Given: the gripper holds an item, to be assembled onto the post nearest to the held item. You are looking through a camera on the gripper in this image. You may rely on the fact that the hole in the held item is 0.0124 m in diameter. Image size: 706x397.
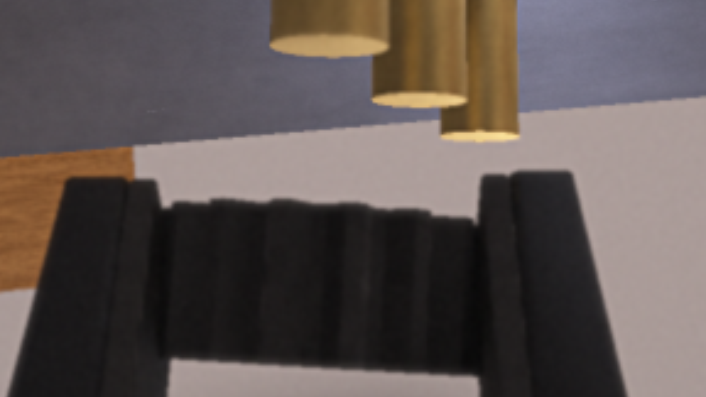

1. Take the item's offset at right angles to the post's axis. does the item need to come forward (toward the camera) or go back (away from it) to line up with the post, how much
forward, 5.3 mm
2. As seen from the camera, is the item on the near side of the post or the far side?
far
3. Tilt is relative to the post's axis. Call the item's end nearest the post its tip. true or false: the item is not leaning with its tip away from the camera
false
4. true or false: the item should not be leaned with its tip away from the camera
true
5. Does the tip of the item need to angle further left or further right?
Further left
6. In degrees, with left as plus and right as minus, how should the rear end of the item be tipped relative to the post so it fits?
-3°
